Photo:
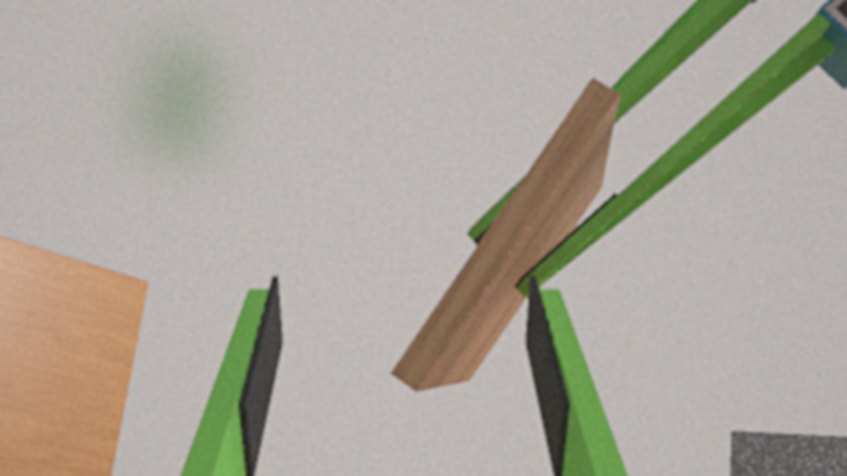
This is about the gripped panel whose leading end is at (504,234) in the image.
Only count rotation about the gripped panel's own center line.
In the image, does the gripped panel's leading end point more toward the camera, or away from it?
toward

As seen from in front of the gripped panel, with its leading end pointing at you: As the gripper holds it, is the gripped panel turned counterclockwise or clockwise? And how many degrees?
counterclockwise, 14°

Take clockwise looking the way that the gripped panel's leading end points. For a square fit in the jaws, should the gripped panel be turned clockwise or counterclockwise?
counterclockwise

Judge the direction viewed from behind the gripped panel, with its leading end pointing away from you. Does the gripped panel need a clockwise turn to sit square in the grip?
no

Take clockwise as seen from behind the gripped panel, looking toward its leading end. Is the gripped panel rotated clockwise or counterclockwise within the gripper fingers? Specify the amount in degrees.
clockwise, 14°
